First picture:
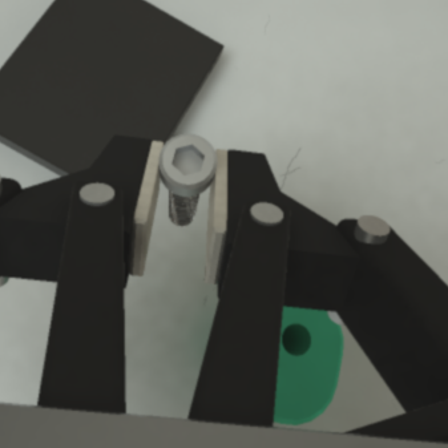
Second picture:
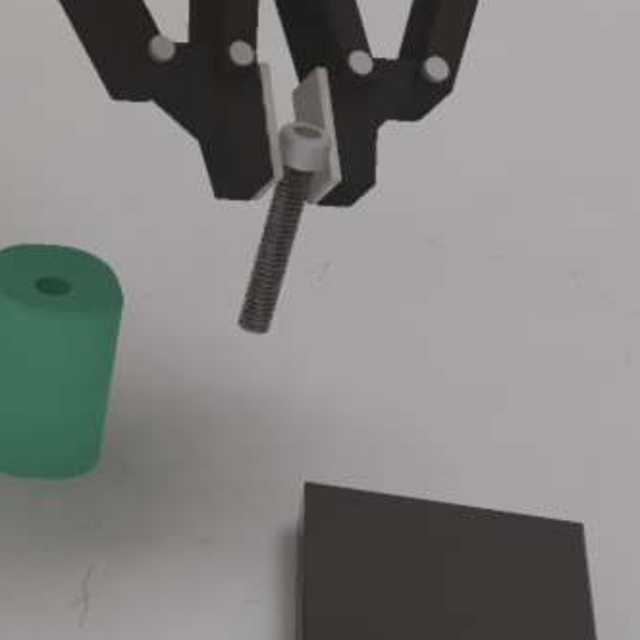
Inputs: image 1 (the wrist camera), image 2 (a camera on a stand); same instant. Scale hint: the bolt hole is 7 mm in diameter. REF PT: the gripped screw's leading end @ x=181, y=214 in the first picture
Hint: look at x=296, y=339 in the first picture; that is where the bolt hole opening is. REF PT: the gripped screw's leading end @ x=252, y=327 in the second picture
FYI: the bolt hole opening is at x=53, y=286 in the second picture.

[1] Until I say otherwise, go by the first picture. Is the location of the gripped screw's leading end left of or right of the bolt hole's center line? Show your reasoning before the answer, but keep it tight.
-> Tip at x=181, y=214, bolt hole at x=296, y=339
Gap along the axis ≈ 3.6 mm
Pushed straight in, it lands at x=179, y=217
Its miss has a component of 116.1 px left
Scale that way ≈ 4.28 px/mm
Offset = 116.1 / 4.28 = 27.1 mm
Answer: Left
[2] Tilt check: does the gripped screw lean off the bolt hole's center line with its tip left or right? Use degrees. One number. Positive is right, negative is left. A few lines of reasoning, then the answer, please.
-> Tip at x=181, y=214
30 mm back along its center line: x=186, y=176
If it were straight, that would be at x=203, y=178
The difference has a component of 17.0 px left
At about 5.72 px/mm, that's 17.0 / 5.72 = 3.0 mm
Its rear end leans asin(3.0 / 30) = 6° that way, so its tip points right
Answer: 6
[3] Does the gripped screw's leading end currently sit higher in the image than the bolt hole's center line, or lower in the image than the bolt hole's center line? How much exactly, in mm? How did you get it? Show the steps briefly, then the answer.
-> Tip at x=181, y=214, bolt hole at x=296, y=339
Gap along the axis ≈ 3.6 mm
Pushed straight in, it lands at x=179, y=217
Its miss has a component of 119.8 px up in the image
Scale that way ≈ 4.46 px/mm
Offset = 119.8 / 4.46 = 26.9 mm
Answer: 26.9 mm higher
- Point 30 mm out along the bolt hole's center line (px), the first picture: x=351, y=340
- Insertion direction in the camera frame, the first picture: [-0.20, 0.30, 0.93]
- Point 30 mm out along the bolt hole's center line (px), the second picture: x=74, y=139
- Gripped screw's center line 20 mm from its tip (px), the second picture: x=280, y=228
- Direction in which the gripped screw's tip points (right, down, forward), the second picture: [-0.18, 0.88, 0.43]
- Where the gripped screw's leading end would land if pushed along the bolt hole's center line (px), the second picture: x=249, y=344
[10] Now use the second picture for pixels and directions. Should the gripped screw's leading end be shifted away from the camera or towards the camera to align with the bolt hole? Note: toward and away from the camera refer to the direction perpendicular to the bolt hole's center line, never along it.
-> Away
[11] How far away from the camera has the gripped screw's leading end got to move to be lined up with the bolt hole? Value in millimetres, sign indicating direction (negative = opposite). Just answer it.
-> 10.3
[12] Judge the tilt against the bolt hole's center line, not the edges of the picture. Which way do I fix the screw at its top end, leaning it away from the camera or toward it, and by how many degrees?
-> Toward the camera, 2°
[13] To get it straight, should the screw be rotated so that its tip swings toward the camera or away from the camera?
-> Away from the camera
